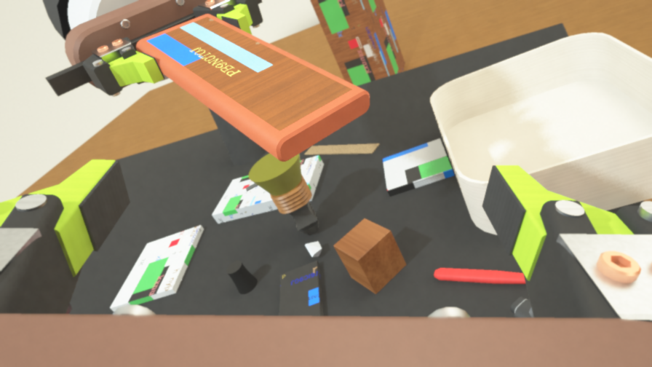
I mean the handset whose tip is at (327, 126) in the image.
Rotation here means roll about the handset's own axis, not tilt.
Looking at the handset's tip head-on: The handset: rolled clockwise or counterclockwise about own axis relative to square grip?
Clockwise

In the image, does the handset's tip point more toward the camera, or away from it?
Toward
